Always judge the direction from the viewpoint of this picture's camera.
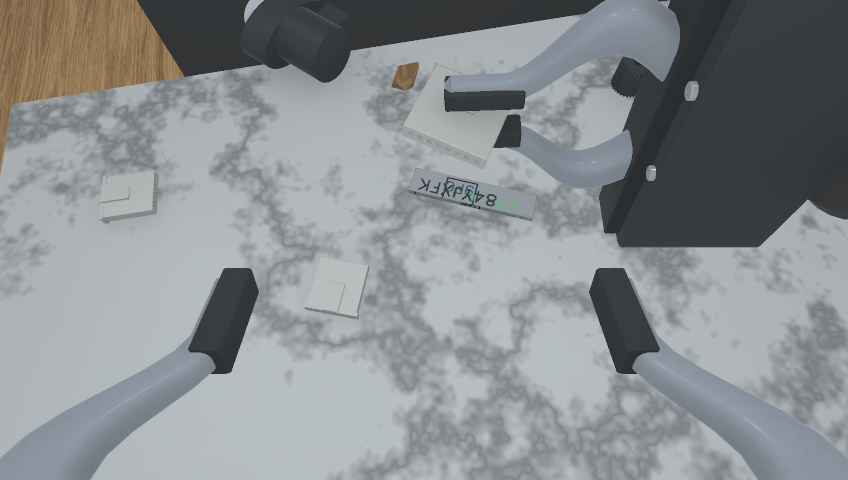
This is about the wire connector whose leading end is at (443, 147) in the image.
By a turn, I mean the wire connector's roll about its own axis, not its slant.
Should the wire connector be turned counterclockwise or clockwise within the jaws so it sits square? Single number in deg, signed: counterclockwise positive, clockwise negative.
13.9

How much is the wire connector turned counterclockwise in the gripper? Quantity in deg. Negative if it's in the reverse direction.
-13.9
